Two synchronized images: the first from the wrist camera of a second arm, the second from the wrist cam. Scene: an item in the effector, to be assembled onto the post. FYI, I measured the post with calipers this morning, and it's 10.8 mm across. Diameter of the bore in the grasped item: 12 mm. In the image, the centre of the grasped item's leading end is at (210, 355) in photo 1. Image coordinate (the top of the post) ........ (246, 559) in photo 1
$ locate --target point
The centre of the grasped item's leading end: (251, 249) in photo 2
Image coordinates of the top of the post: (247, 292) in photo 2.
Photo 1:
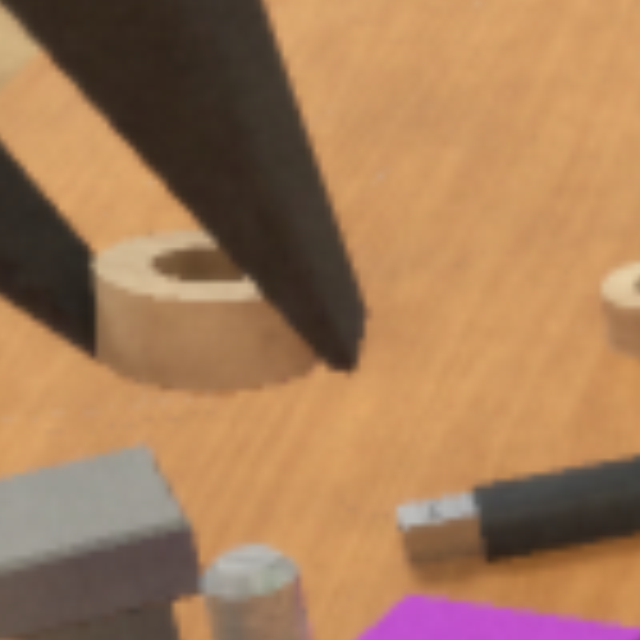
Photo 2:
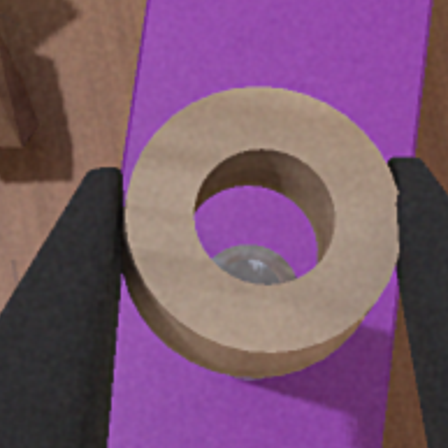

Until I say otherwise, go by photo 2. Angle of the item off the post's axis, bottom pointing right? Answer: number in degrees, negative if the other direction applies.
-7.2
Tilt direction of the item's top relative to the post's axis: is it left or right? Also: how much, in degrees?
7.2° right
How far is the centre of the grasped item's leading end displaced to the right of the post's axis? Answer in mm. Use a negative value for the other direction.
0.4
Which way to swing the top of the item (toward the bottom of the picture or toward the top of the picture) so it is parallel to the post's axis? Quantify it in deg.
6.4° down
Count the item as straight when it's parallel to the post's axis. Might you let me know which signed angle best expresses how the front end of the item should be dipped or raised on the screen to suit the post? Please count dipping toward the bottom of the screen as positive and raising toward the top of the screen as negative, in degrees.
-6.4°
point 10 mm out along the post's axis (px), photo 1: (230, 476)
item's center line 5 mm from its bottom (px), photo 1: (209, 309)
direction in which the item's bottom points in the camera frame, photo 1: [-0.05, 0.88, 0.47]
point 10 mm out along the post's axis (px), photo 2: (247, 276)
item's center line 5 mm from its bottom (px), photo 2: (257, 233)
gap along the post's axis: 24.0 mm
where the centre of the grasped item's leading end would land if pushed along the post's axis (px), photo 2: (251, 292)
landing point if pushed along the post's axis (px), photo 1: (250, 559)
